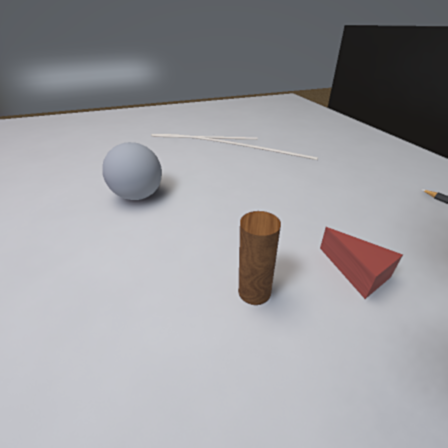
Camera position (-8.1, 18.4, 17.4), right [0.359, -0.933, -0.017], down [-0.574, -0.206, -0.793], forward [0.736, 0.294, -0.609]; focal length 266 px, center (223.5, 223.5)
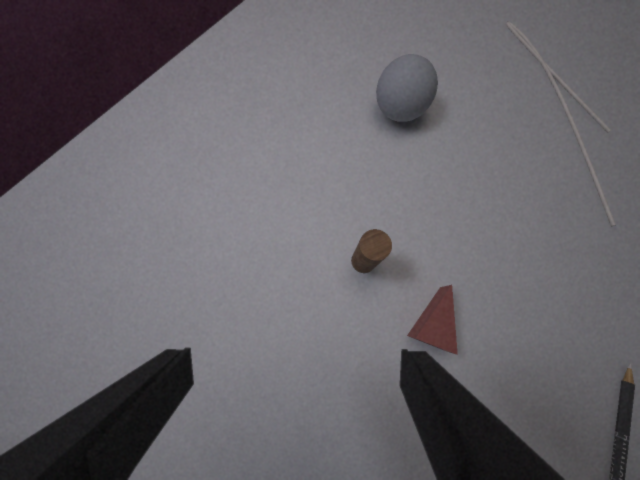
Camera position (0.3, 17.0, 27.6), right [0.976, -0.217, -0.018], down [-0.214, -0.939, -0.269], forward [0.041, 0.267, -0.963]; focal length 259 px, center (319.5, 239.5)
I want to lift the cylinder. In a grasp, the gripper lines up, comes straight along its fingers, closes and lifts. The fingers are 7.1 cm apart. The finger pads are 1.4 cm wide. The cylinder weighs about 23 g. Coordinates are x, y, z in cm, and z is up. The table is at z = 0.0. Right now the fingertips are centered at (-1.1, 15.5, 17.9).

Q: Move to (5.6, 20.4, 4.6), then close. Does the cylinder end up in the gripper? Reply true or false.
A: true

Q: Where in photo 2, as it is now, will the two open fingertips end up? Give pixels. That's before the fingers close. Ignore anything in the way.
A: (335, 260) and (414, 260)

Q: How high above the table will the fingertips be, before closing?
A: 4.6 cm

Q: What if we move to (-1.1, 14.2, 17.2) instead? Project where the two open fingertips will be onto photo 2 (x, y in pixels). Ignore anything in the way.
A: (205, 401) and (406, 403)
